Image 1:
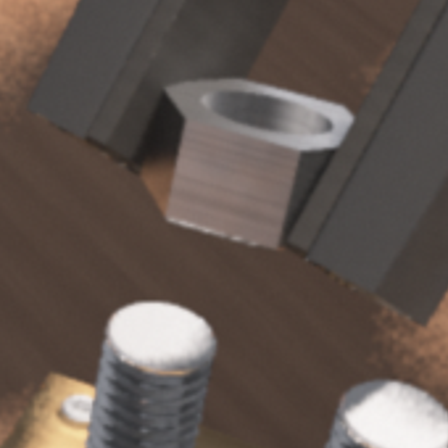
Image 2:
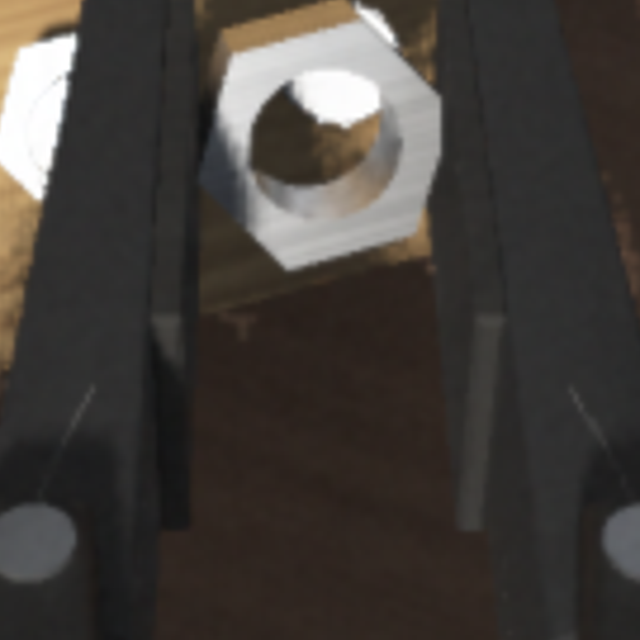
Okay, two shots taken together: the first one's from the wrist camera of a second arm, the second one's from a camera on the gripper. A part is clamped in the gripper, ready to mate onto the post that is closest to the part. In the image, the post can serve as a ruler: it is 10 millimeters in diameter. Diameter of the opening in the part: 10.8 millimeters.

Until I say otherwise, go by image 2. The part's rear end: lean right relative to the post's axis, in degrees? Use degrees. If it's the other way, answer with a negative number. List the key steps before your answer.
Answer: Leading end at (308, 116)
10 mm back along its center line: (328, 152)
If it were straight, that would be at (314, 121)
The difference has a component of 14.0 px right
At about 14.6 px/mm, that's 14.0 / 14.6 = 1.0 mm
Its rear end leans asin(1.0 / 10) = 6° that way, so its leading end points left
So: 6

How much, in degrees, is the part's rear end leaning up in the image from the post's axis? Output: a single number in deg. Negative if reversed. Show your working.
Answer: Leading end at (308, 116)
10 mm back along its center line: (328, 152)
If it were straight, that would be at (314, 121)
The difference has a component of 31.1 px down in the image
At about 14.59 px/mm, that's 31.1 / 14.59 = 2.1 mm
Its rear end leans asin(2.1 / 10) = 12° that way, so its leading end points up in the image
So: -12

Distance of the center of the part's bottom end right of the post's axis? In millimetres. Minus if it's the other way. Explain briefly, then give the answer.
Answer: Leading end at (308, 116), post at (341, 63)
Gap along the axis ≈ 13.0 mm
Pushed straight on, it lands at (300, 110)
Its miss has a component of 41.2 px left
Scale that way ≈ 12.59 px/mm
Offset = 41.2 / 12.59 = 3.3 mm
So: -3.3

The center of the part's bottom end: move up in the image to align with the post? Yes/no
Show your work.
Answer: Leading end at (308, 116), post at (341, 63)
Gap along the axis ≈ 13.0 mm
Pushed straight on, it lands at (300, 110)
Its miss has a component of 46.9 px down in the image
Scale that way ≈ 12.59 px/mm
Offset = 46.9 / 12.59 = 3.7 mm
So: Yes
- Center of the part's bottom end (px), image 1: (244, 209)
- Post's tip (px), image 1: (162, 334)
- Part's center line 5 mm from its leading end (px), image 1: (258, 153)
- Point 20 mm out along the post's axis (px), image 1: (202, 136)
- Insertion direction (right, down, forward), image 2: [-0.01, -0.04, 1.00]
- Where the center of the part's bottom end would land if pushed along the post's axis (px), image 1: (216, 333)
